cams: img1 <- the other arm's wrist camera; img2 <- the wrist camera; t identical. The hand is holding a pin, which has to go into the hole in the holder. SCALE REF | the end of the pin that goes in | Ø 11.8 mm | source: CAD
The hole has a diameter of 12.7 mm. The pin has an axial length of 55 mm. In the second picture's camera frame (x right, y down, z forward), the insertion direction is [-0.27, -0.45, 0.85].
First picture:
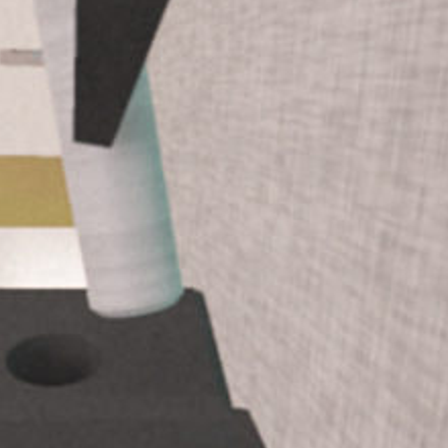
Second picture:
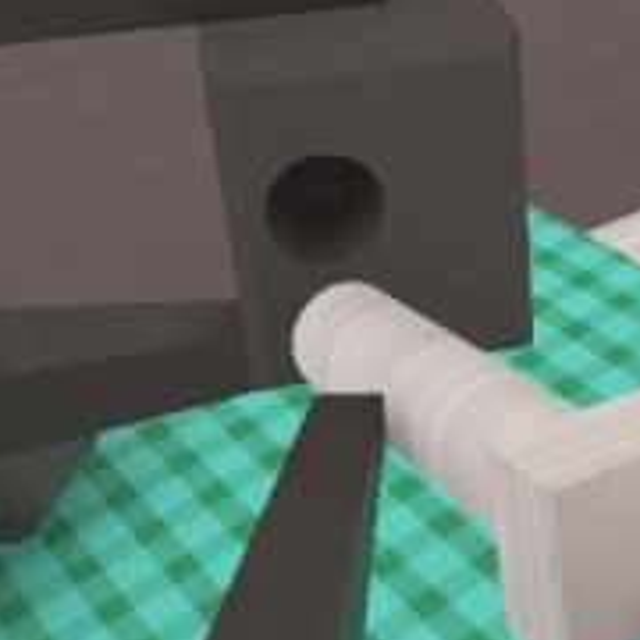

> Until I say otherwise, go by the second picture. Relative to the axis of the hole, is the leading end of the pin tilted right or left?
left

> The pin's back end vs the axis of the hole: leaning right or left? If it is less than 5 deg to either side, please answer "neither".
right

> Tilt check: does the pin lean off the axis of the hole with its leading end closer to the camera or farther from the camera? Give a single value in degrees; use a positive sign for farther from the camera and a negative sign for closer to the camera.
+9

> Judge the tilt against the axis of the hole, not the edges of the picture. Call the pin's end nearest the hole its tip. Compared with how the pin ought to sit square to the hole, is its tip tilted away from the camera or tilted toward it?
Away from the camera

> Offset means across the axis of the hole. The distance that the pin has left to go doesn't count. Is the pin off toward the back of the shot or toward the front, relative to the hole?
Toward the back

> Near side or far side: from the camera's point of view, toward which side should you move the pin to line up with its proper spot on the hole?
Near side
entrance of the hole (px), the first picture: (53, 358)
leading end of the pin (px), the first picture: (138, 305)
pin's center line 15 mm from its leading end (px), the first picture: (117, 186)
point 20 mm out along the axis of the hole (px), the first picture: (48, 215)
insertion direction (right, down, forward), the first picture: [0.00, 0.87, 0.49]
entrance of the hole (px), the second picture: (325, 209)
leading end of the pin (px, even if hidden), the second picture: (343, 335)
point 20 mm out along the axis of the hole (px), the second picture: (350, 299)
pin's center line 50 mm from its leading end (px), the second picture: (605, 519)
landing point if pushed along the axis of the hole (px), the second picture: (334, 298)
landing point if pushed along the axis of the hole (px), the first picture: (136, 359)

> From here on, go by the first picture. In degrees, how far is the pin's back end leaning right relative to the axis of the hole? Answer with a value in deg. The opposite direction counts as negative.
-10
